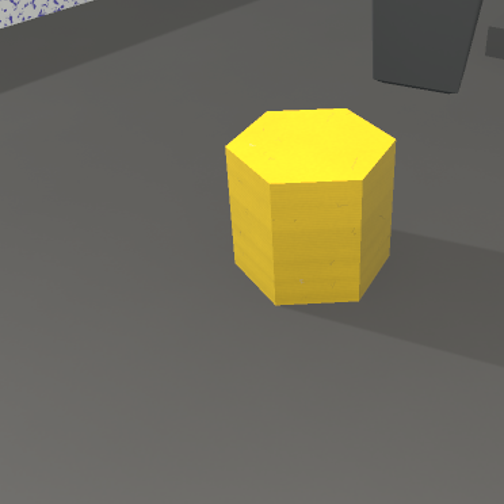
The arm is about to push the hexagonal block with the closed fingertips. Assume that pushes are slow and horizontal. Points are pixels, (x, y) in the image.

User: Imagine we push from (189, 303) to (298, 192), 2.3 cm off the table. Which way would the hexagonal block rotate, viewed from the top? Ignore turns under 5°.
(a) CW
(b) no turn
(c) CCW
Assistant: b
